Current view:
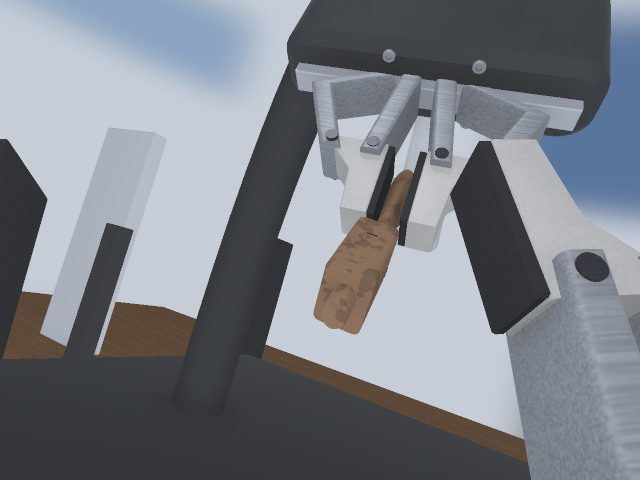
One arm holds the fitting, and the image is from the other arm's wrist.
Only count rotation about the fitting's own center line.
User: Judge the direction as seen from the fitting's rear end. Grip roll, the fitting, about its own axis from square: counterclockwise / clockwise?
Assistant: counterclockwise
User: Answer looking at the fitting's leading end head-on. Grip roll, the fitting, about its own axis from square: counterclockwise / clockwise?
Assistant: clockwise
